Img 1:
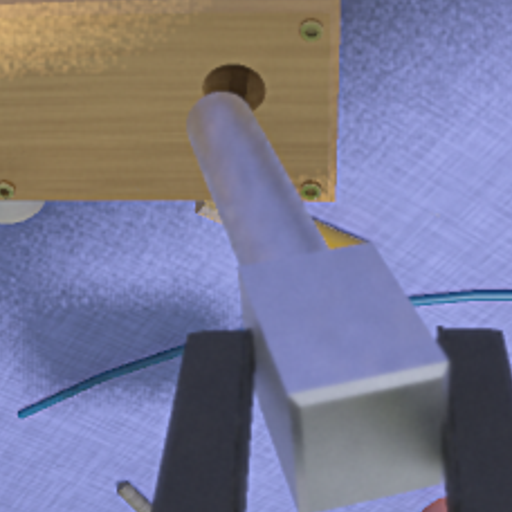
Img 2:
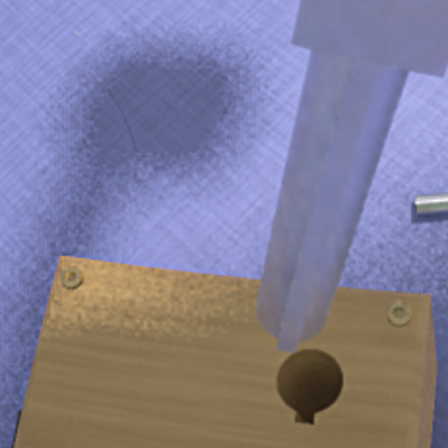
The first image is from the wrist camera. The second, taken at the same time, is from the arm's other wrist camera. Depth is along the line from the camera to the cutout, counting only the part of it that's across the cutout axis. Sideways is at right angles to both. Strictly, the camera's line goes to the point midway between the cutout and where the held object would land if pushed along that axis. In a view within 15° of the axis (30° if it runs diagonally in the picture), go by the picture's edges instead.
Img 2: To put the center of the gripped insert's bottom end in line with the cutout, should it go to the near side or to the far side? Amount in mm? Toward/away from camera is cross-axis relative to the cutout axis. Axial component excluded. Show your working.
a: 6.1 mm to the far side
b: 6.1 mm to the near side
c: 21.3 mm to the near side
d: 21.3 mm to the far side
Img 2: tip at (291, 310), cutout at (309, 380)
Img 1: tip at (219, 123), cutout at (234, 90)
Let g be the gap along the axis, d the offset away from img 2's camera, and s the offset to the right in img 2
s ≈ 3.2 mm
In img 2 it looks 11.8 mm out along the axis: 0.3 g + 0.95 d - 0.03 s = 11.8
In img 1 it looks 6.4 mm out along the axis: 0.58 g - 0.59 d - 0.56 s = 6.4
Solving: g = 20.3 mm, d = 6.1 mm
Answer: b
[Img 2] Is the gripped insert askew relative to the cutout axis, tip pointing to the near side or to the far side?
near side
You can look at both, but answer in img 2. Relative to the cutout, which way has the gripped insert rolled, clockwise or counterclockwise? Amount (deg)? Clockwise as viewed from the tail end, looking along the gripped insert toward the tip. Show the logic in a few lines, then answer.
Across its tip, its midline runs from (256, 304) to (327, 317)
Matched to the cutout, that would run from (256, 303) to (326, 318)
So it's rolled about 2° counterclockwise
Answer: counterclockwise, 2 degrees
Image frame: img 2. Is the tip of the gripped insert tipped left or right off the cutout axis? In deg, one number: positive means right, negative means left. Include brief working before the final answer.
Tip at (291, 310)
50 mm back along its center line: (347, 106)
If it were straight, that would be at (224, 172)
The difference has a component of 143.1 px right
At about 7.99 px/mm, that's 143.1 / 7.99 = 17.9 mm
Its tail end leans asin(17.9 / 50) = 21° that way, so its tip points left
Answer: -21
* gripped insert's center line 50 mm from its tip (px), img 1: (281, 254)
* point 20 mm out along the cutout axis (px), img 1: (226, 152)
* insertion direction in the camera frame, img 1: [0.01, -0.72, 0.69]
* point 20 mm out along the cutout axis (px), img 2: (291, 350)
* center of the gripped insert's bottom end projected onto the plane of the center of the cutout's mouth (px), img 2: (309, 345)
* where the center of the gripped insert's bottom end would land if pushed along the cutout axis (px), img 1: (227, 61)
